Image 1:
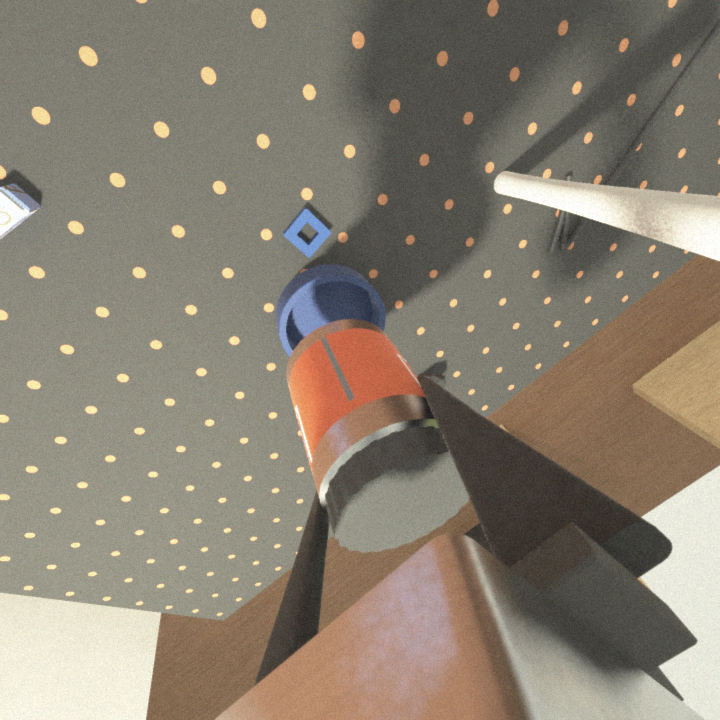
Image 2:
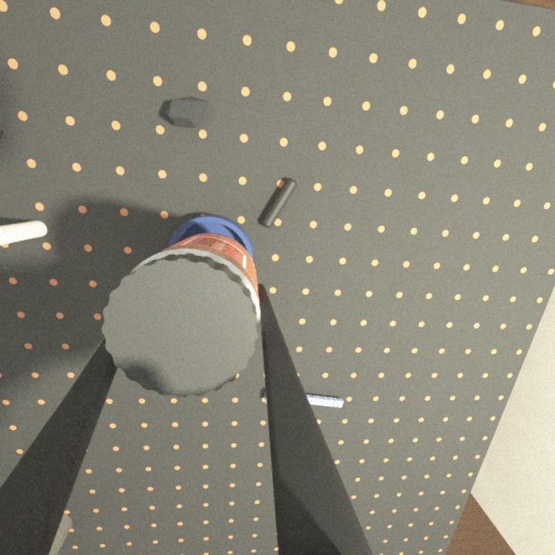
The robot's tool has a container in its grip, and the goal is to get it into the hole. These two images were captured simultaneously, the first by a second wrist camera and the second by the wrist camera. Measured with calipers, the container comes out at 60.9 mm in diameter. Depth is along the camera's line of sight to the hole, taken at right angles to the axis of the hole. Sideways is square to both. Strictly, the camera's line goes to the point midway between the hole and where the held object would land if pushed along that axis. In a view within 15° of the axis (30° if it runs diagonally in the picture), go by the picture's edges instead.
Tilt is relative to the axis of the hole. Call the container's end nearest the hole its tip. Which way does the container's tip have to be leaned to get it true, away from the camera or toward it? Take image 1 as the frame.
Away
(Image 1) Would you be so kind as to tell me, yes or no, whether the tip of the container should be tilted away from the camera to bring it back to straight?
Yes
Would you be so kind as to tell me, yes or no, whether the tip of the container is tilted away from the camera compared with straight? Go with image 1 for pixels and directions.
No
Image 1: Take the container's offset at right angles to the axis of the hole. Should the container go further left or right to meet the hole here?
right
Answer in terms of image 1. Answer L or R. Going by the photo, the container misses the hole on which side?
L
